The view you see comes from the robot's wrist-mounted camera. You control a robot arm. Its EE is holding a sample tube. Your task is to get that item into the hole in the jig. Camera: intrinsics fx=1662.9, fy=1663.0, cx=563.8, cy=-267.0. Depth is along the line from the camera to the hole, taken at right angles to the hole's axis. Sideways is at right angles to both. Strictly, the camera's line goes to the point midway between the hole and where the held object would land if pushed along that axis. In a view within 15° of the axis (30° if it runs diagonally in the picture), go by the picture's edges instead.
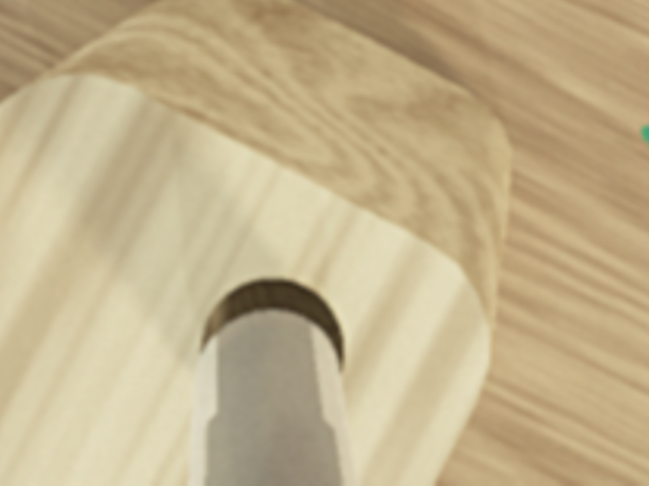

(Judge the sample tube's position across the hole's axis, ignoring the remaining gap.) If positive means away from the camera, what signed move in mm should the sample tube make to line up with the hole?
-1 mm

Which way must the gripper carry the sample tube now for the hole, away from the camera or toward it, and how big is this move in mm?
Toward the camera, 1 mm.

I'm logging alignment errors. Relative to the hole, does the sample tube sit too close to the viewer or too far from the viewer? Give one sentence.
It sits too far from the viewer.

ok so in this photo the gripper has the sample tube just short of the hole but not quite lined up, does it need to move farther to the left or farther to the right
farther to the left

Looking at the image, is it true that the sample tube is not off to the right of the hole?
No

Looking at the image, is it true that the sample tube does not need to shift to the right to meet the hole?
Yes

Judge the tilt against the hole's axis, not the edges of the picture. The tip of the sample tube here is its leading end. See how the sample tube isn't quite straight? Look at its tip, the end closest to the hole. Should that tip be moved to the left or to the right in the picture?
Right
